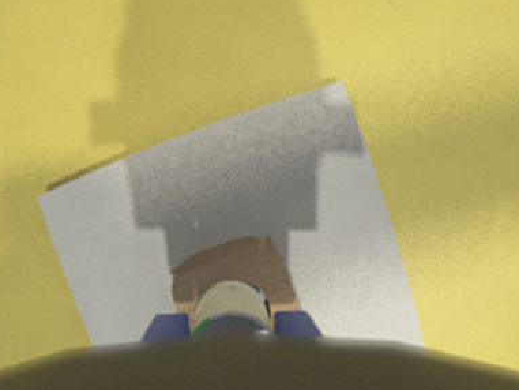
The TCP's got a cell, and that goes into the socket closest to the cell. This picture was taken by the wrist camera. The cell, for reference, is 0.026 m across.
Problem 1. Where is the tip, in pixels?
(231, 313)
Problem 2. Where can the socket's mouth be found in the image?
(236, 314)
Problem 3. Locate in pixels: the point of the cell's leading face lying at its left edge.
(197, 314)
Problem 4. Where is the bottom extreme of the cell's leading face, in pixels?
(231, 346)
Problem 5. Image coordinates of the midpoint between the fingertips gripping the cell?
(231, 340)
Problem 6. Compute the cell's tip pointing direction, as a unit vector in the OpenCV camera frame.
[0.00, -0.23, 0.97]
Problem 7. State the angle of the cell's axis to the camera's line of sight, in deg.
13°
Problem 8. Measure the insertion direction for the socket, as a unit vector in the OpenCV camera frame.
[0.09, -0.21, 0.97]
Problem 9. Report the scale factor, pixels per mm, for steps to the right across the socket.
2.6
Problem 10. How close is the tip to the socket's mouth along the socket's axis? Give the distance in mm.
Hard to tell from nearly end-on: about 0 to 9 mm. A look from the side would help.
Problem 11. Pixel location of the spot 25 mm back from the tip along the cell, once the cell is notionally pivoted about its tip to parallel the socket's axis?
(225, 329)
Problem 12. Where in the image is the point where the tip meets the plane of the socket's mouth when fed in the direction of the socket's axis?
(231, 312)
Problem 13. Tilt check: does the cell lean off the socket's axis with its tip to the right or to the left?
left
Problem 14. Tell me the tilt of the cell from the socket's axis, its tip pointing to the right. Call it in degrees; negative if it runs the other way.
-5
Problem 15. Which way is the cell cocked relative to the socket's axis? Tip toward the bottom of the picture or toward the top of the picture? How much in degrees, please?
up, 1°
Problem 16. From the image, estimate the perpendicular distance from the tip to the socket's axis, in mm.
2.1 mm
